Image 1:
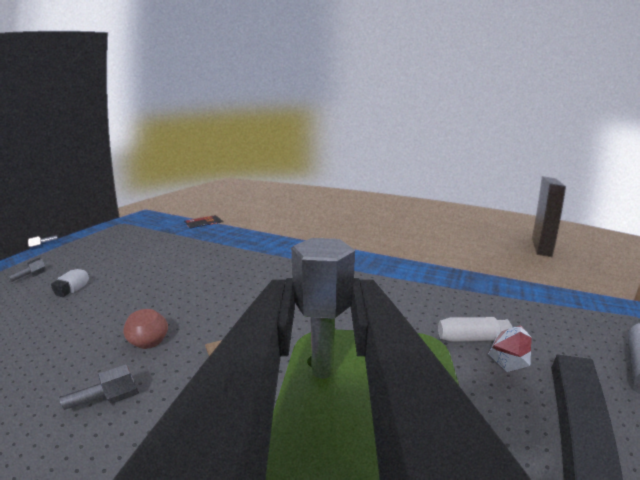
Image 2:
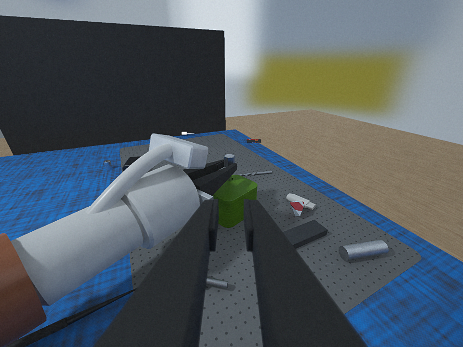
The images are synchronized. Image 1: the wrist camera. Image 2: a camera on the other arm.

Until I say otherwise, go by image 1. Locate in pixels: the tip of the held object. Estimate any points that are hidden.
(322, 370)
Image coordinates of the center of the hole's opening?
(318, 361)
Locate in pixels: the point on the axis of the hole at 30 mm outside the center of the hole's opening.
(317, 271)
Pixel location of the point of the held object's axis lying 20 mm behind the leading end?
(322, 312)
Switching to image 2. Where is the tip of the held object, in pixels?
(229, 179)
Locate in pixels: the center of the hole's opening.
(231, 178)
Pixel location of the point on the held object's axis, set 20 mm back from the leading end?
(229, 167)
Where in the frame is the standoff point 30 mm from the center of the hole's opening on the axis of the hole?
(231, 160)
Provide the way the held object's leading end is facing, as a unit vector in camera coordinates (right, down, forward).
[0.00, 0.89, 0.46]
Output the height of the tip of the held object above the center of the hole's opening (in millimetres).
1.1
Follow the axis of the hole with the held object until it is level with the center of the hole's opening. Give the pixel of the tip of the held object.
(229, 180)
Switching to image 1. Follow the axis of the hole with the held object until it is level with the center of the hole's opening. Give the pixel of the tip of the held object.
(322, 373)
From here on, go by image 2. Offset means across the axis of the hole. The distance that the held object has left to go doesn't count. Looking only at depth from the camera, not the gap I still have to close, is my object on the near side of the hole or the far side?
It's on the near side.
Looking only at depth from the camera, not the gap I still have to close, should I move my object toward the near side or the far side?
Toward the far side.
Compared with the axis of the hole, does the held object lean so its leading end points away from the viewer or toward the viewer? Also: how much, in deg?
0.0°
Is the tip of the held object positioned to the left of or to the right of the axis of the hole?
left
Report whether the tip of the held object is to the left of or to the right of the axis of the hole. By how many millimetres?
2.3 mm left
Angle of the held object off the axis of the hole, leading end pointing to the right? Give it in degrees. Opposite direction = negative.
0.0
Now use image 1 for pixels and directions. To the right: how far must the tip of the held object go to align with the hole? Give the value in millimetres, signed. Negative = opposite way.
-1.4
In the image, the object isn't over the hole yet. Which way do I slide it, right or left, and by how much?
Left, 1.4 mm
